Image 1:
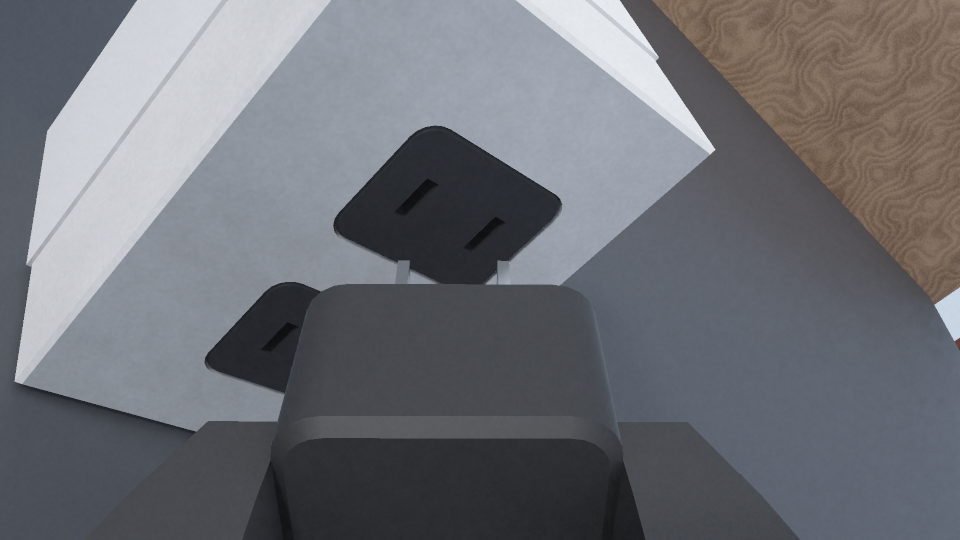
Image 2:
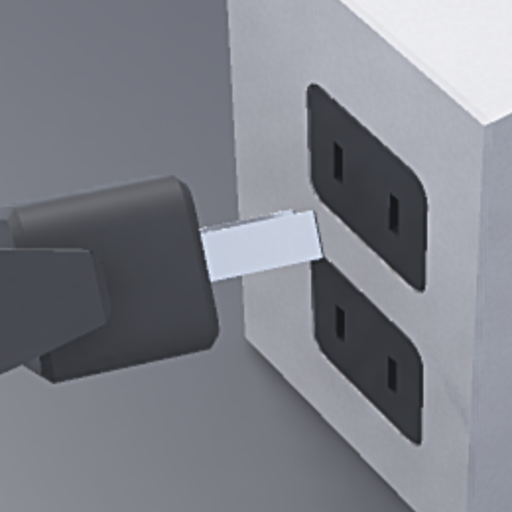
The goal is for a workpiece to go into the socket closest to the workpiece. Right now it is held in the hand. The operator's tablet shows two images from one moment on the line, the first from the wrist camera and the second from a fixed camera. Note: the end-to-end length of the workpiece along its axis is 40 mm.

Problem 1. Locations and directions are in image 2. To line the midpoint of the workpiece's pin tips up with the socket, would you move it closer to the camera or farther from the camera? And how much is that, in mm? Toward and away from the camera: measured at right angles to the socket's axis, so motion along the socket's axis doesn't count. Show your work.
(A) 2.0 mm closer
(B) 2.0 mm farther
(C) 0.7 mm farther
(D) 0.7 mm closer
Image 2: tip at (308, 232), socket at (365, 189)
Image 1: tip at (453, 279), socket at (451, 217)
Let g be the gap along the axis, d the offset away from image 2's camera, and s the offset downward in image 2
s ≈ 1.8 mm
In image 2 it looks 9.5 mm out along the axis: 0.9 g + 0.44 d = 9.5
In image 1 it looks -2.2 mm across the axis (right is positive): -0.99 d - 0.11 s = -2.2
Solving: g = 9.6 mm, d = 2.0 mm
Answer: A
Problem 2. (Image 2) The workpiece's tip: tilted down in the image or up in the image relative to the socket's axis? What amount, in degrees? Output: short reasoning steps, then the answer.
Tip at (308, 232)
20 mm back along its center line: (164, 263)
If it were straight, that would be at (184, 295)
The difference has a component of 37.7 px up in the image
At about 7.64 px/mm, that's 37.7 / 7.64 = 4.9 mm
Its rear end leans asin(4.9 / 20) = 14° that way, so its tip points down in the image
Answer: 14° down
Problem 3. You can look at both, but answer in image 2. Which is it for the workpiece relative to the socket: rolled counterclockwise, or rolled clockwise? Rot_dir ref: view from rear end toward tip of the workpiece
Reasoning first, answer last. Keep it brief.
Across its tip, its midline runs from (303, 209) to (313, 255)
Matched to the socket, that would run from (308, 215) to (308, 249)
So it's rolled about 41° counterclockwise
Answer: counterclockwise
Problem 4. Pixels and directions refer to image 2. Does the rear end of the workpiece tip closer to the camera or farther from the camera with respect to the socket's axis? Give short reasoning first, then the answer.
If it were straight, the workpiece would be seen about 66° from end-on
It's seen about 78° from end-on
Its rear end leans 78 - 66 = 12° farther from the camera, so its tip points closer to the camera
Answer: farther
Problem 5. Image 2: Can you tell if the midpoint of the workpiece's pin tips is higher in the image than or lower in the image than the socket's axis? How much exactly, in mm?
1.8 mm lower
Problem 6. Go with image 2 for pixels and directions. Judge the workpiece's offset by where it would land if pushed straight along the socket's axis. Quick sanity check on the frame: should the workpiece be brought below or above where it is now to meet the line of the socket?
Above
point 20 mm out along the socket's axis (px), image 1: (486, 326)
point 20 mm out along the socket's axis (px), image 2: (243, 250)
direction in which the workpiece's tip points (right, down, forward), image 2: [0.95, -0.22, 0.22]
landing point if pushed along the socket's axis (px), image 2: (366, 203)
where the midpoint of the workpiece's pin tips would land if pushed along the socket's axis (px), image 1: (438, 230)
